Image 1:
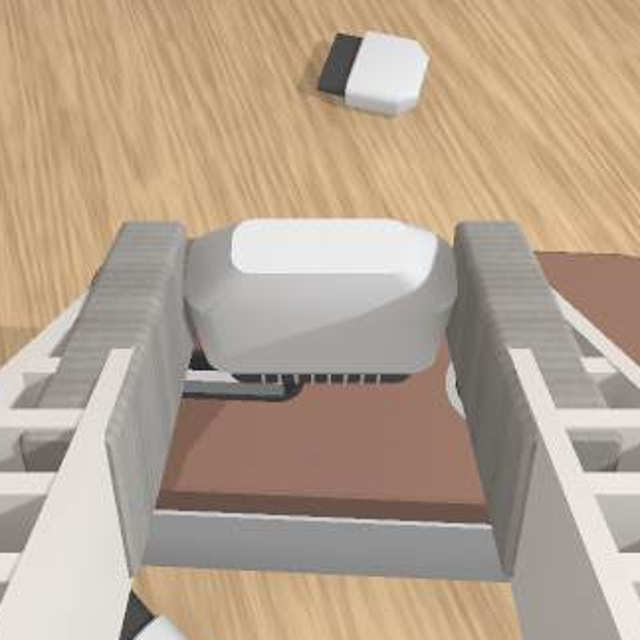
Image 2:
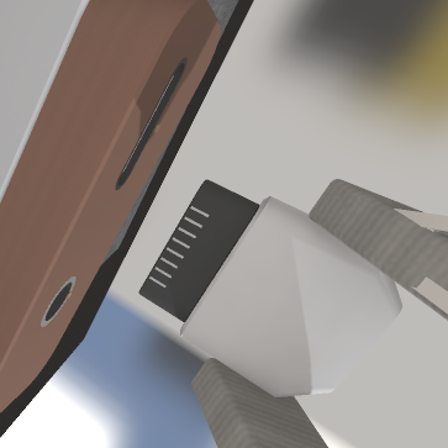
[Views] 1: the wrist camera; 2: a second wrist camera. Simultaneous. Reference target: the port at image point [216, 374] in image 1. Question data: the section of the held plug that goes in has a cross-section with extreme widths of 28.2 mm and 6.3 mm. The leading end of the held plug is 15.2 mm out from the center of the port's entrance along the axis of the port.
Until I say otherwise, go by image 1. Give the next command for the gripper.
Twist the held plug 2° clockwise, as seen from its rear end. Shift the held plug 16.9 mm to the left and 7.5 mm away from the viewer. Then guide it straight in.
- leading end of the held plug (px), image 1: (320, 363)
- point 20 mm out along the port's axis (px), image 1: (200, 326)
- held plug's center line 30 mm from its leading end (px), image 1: (320, 269)
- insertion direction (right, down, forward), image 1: [0.00, 0.55, 0.84]
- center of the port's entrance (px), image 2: (150, 127)
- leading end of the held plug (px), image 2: (170, 238)
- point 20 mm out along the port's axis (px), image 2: (243, 170)
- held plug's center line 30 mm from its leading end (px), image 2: (327, 326)
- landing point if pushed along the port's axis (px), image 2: (106, 202)
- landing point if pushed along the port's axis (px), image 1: (320, 397)
